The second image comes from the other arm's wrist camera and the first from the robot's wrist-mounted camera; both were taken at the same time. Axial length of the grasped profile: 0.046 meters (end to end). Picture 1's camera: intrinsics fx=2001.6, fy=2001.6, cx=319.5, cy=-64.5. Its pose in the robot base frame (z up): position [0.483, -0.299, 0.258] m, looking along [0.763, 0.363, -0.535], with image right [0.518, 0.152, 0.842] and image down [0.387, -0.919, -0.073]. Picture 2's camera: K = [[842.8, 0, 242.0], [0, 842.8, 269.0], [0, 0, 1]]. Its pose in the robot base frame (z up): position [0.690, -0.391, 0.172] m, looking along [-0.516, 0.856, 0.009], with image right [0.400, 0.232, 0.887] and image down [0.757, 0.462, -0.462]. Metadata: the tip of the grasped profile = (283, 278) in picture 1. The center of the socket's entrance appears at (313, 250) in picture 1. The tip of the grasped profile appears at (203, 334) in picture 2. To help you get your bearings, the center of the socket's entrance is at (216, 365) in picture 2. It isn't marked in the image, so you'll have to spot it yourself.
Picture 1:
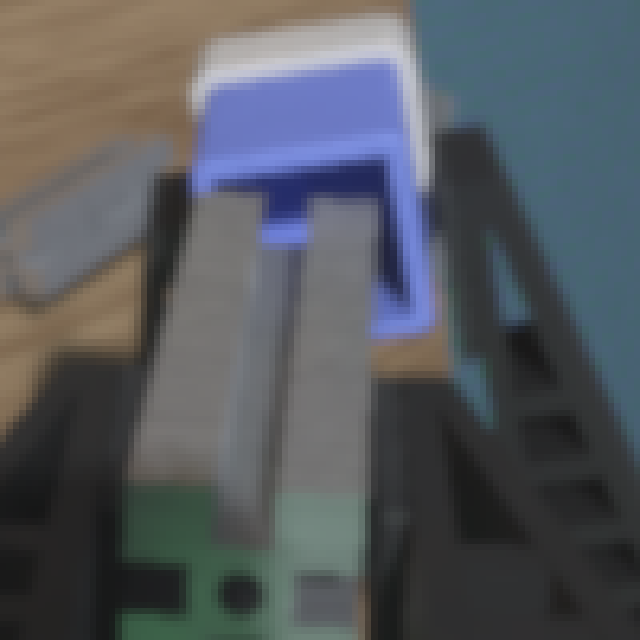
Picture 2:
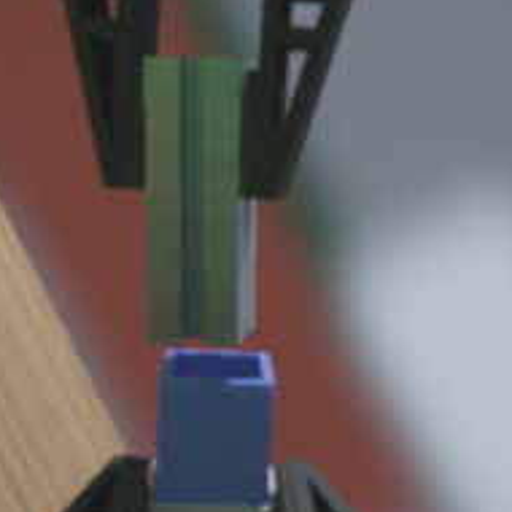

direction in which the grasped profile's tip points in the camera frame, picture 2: [-0.01, 0.98, 0.18]
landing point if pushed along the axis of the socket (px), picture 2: (202, 364)
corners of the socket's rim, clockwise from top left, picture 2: (174, 351), (259, 355), (264, 380), (168, 377)
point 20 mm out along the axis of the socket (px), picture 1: (310, 354)
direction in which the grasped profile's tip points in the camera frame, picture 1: [0.04, -0.27, 0.96]

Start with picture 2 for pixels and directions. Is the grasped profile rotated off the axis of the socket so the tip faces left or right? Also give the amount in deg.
right, 2 deg

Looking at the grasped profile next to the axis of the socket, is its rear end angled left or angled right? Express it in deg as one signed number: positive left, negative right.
2
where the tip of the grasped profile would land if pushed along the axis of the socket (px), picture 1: (285, 252)

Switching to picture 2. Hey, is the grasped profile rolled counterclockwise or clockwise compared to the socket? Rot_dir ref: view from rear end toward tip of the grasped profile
clockwise

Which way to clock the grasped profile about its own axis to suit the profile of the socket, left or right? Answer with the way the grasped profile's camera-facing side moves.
right
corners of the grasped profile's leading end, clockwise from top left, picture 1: (198, 191), (377, 202), (366, 364), (192, 352)
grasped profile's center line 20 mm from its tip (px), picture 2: (203, 217)
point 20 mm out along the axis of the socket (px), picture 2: (221, 250)
